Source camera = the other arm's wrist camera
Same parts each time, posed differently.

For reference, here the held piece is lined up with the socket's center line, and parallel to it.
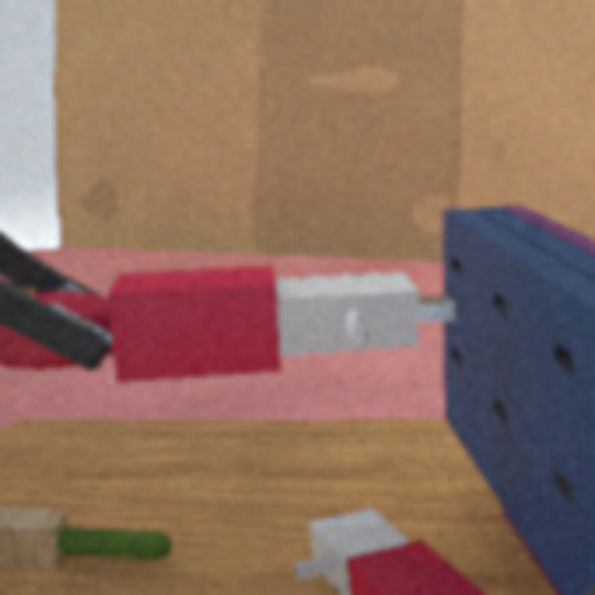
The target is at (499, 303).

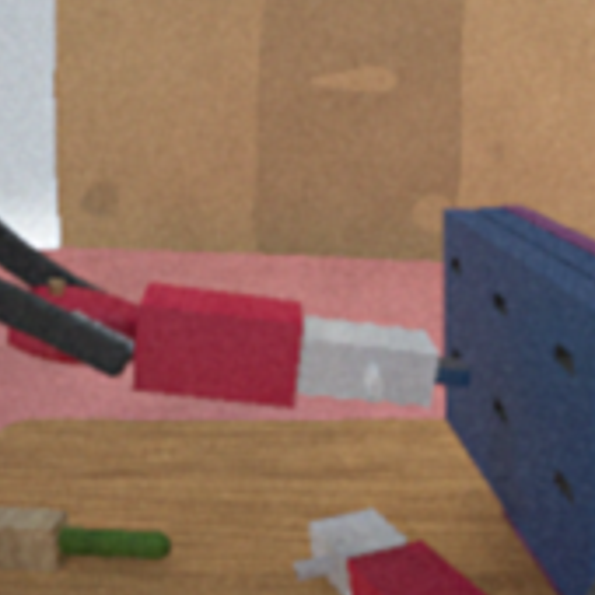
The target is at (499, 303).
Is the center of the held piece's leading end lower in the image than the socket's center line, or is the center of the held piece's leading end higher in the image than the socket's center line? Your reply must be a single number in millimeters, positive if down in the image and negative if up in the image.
14.7

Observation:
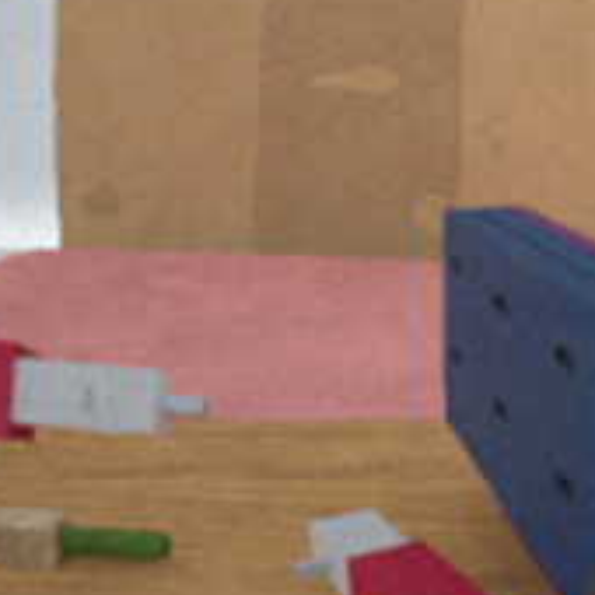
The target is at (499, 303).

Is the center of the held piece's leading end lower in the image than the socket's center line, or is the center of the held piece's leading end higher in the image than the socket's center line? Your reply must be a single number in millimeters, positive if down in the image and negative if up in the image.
17.4

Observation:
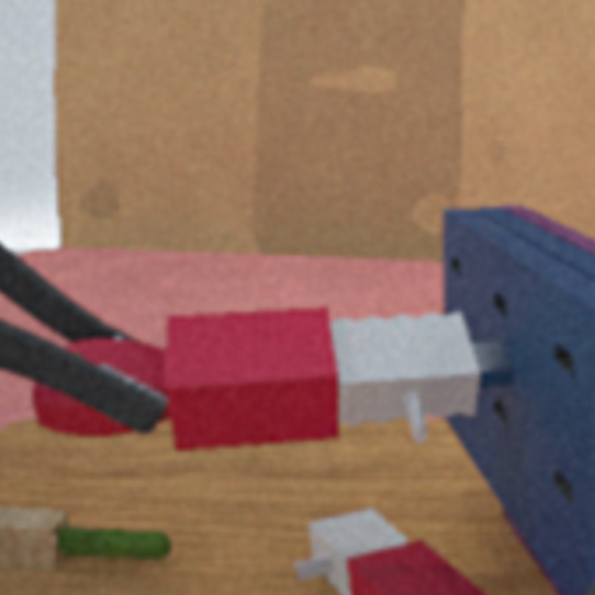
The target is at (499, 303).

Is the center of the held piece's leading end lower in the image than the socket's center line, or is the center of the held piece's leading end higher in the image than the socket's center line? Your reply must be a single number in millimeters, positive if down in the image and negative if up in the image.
12.5

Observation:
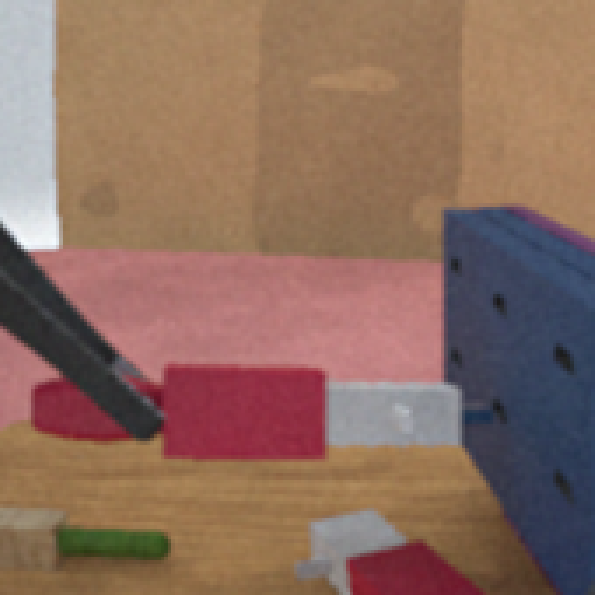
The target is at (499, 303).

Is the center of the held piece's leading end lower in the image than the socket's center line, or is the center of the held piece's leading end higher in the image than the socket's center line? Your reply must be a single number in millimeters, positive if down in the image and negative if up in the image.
24.2

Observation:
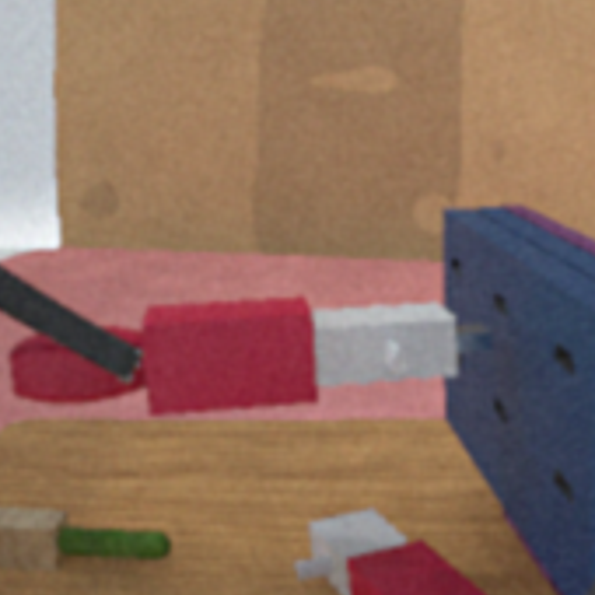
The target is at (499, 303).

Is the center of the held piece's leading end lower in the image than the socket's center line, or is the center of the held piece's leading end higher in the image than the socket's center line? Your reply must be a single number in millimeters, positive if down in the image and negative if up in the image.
6.8

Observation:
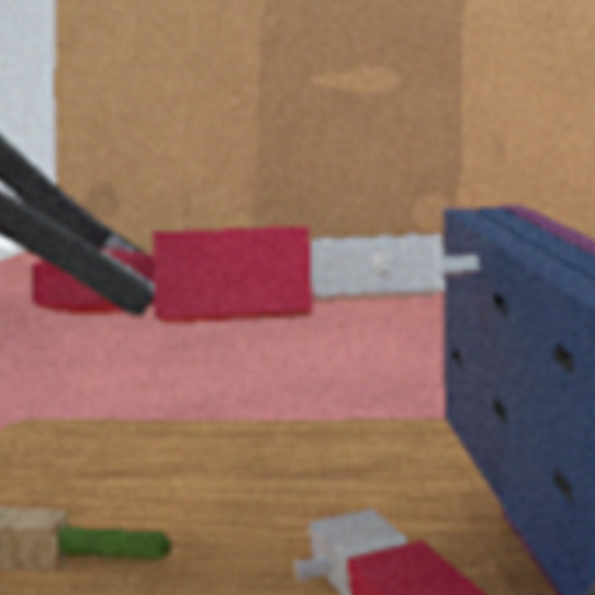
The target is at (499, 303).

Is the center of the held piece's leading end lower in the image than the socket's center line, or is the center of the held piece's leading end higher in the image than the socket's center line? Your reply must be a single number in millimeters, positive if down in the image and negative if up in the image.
-8.8

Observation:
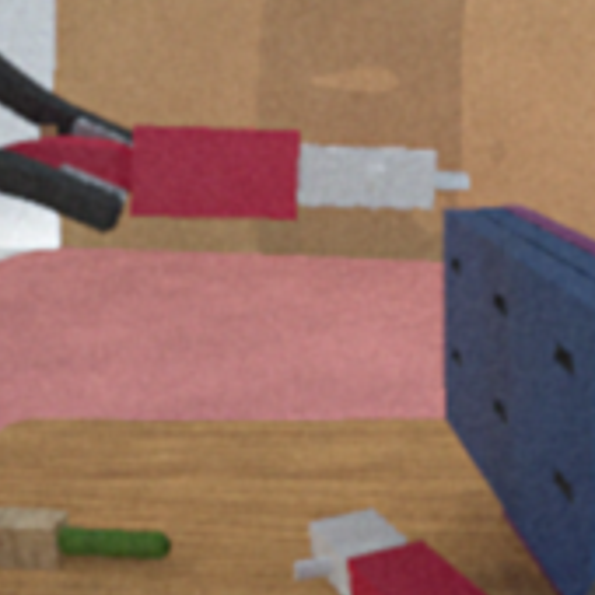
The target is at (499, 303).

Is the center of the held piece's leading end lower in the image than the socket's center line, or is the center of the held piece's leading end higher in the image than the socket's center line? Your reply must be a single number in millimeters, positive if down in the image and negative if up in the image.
-27.5
